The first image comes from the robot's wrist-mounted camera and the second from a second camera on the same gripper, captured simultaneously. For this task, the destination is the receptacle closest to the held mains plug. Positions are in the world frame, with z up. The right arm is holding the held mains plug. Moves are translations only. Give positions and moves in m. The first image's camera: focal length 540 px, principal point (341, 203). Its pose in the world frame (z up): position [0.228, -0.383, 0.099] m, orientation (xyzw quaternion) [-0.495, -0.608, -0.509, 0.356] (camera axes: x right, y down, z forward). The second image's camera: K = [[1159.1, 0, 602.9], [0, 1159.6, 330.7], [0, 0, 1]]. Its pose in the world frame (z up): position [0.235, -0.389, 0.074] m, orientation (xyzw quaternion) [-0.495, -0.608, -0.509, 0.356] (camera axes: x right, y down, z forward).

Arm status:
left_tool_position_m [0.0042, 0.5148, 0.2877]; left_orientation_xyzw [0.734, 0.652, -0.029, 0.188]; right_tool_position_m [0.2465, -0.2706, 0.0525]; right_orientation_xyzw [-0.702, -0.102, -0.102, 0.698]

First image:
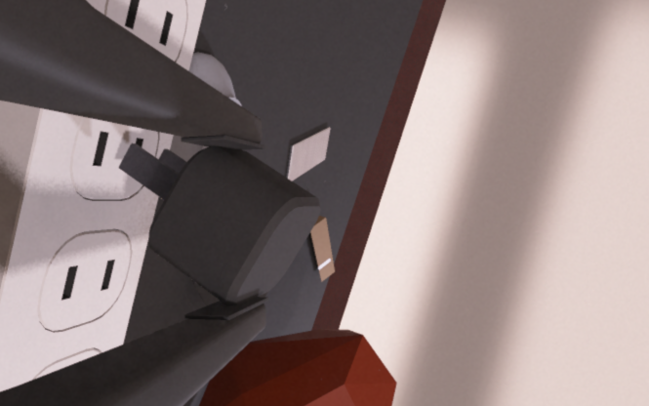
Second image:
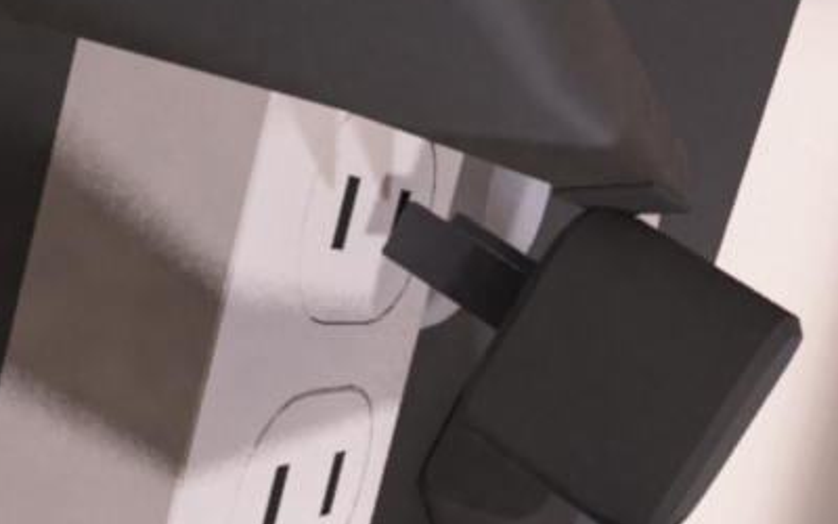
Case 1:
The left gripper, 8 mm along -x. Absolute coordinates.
[-0.0038, 0.5148, 0.2877]
